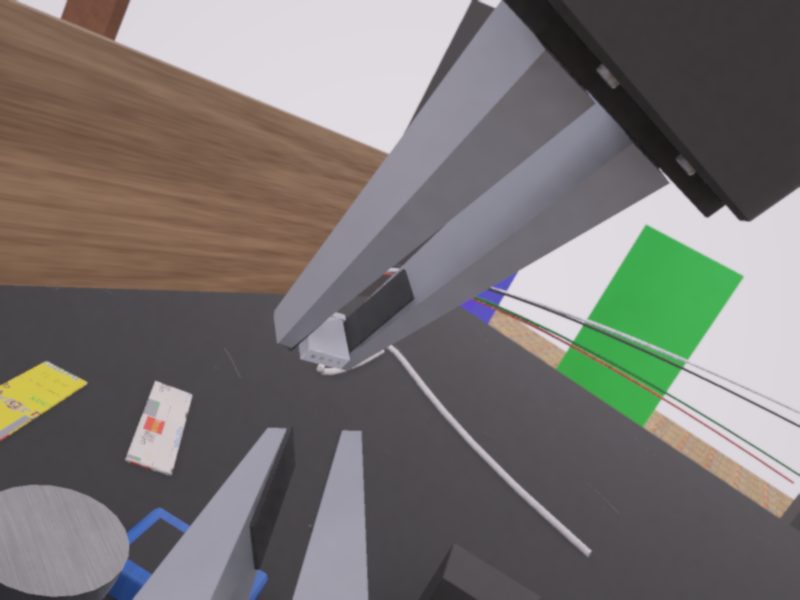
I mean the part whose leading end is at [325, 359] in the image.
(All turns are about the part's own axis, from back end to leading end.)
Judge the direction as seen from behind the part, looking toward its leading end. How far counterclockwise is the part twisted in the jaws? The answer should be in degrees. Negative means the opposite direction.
-9
